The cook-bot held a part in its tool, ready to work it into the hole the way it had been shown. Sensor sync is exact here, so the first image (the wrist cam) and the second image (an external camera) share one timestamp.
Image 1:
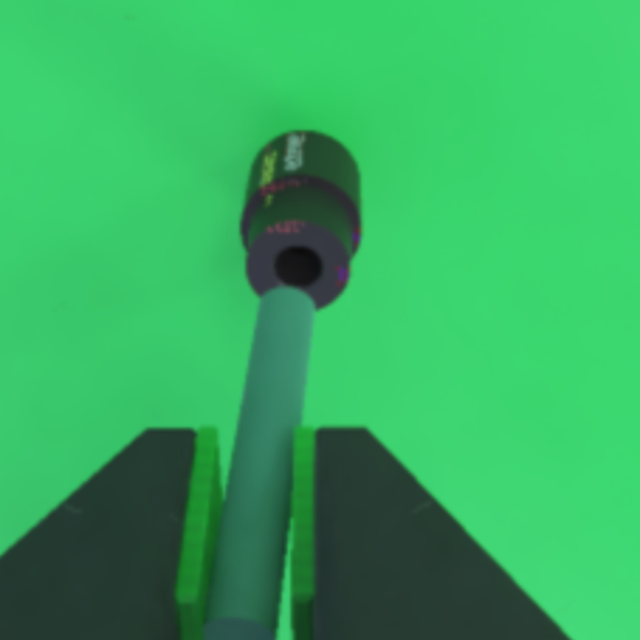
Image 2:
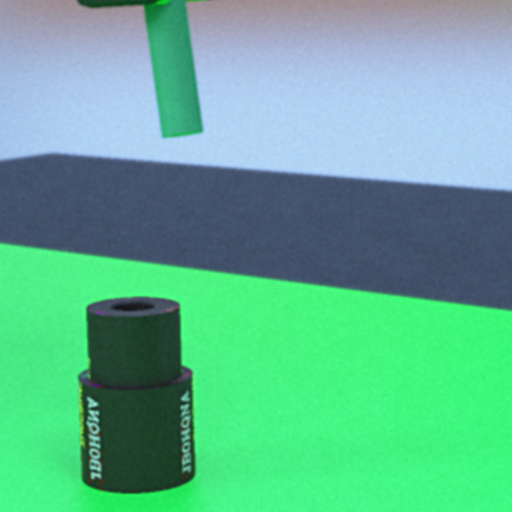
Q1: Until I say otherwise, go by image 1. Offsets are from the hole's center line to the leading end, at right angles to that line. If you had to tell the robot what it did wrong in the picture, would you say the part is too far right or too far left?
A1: I'd say it's too far left.

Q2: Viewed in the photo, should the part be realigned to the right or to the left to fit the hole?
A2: Right
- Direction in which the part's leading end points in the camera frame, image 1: [0.09, -0.57, 0.82]
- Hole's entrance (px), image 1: [297, 268]
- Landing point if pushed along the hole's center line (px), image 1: [296, 198]
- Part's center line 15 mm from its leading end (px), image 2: [170, 49]
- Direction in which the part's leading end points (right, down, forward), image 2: [0.14, 0.99, 0.04]
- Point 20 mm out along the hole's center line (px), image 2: [129, 197]
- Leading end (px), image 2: [182, 135]

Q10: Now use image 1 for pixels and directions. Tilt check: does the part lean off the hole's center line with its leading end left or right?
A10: Right
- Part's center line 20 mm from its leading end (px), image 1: [268, 430]
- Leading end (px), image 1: [286, 308]
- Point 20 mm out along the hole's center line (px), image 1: [292, 338]

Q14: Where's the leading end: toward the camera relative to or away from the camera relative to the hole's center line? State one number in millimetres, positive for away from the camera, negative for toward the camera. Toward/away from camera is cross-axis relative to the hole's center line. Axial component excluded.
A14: -12.5

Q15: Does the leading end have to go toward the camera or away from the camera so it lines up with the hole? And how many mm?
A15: 12.5 mm away
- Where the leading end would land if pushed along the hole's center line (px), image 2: [187, 314]

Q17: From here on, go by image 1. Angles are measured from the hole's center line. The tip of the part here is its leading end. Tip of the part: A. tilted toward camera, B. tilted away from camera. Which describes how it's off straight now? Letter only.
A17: A

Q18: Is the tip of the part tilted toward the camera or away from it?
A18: toward
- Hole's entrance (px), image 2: [133, 306]
